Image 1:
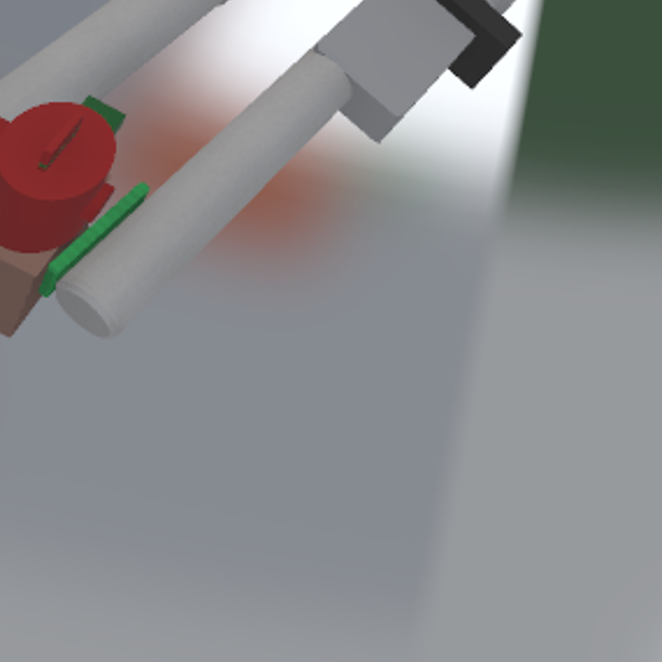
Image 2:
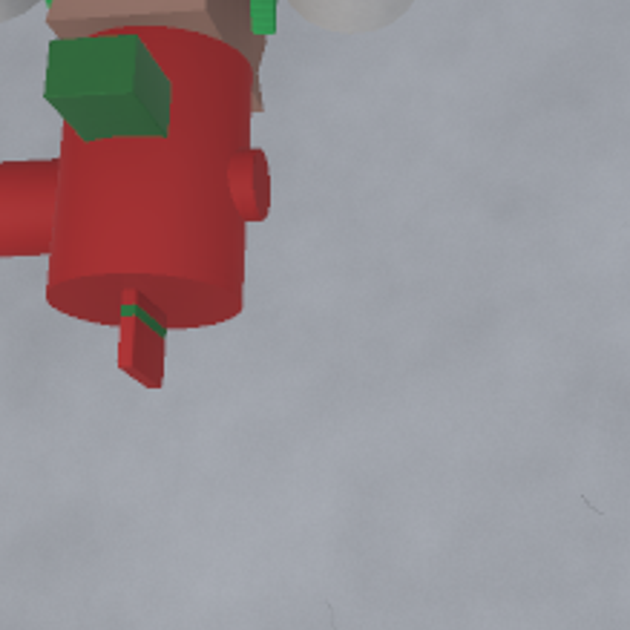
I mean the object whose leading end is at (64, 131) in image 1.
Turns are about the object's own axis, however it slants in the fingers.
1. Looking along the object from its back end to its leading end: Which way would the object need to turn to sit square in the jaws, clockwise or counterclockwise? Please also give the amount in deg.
12.5 deg counterclockwise
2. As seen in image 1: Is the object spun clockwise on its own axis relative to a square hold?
no
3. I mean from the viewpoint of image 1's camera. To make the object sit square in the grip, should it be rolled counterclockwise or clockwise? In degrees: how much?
12.5 deg clockwise
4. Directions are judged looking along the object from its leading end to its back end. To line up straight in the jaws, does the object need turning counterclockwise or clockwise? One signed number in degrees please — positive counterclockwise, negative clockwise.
-12.5
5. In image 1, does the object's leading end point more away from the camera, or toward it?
toward
